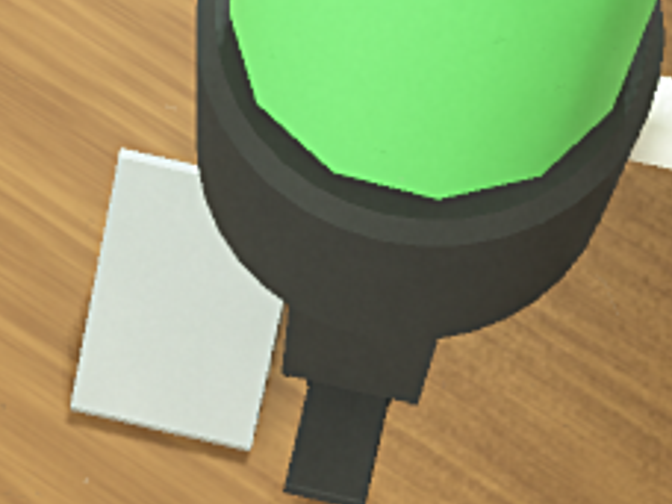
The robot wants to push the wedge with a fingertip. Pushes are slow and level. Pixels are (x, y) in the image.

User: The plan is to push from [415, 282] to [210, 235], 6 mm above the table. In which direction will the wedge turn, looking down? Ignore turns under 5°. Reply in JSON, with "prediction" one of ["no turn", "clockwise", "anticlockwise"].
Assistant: {"prediction": "anticlockwise"}
